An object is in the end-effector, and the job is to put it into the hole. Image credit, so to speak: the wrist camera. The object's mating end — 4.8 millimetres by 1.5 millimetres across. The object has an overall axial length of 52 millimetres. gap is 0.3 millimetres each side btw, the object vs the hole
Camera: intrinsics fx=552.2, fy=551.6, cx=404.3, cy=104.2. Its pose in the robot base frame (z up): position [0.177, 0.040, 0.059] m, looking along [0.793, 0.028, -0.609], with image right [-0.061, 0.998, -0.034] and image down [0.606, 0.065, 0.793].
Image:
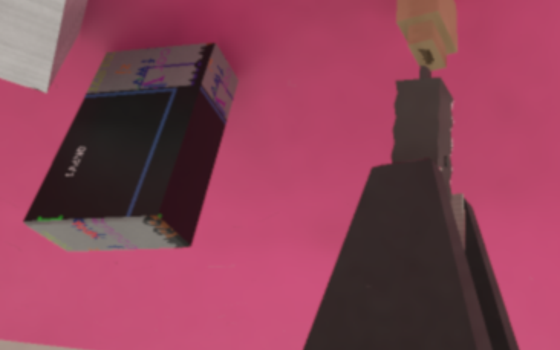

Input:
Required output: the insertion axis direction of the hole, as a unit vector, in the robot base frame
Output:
[0.00, 0.00, -1.00]

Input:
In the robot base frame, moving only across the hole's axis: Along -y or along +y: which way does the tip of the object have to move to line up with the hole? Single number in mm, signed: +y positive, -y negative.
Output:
0

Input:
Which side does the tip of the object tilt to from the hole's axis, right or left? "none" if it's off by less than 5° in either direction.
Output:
none

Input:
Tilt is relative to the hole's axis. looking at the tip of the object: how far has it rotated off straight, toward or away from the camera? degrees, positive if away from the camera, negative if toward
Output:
-16.1°

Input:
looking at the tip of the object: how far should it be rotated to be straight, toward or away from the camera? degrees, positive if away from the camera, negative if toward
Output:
+16.1°

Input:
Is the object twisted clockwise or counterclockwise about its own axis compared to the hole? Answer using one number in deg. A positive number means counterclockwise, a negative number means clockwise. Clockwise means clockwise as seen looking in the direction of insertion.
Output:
-5.3

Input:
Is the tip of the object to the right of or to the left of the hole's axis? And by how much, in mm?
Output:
0 mm
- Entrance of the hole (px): (427,56)
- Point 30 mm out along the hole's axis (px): (425,182)
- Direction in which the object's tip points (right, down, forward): [0.05, -0.93, 0.36]
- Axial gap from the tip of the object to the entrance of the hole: 4 mm
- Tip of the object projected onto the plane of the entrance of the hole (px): (426,56)
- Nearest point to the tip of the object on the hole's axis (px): (427,69)
